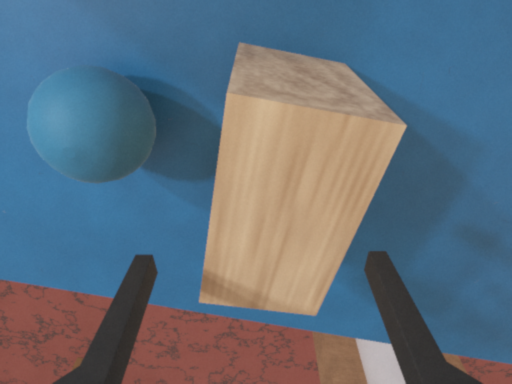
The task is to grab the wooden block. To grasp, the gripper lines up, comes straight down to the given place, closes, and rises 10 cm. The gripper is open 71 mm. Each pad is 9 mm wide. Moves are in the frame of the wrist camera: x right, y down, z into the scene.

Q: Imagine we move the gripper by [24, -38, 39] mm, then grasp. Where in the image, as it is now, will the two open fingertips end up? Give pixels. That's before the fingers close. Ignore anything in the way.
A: [233, 162] and [388, 159]

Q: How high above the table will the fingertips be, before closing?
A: 20 mm

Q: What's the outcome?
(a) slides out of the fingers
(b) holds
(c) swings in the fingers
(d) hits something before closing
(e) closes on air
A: d
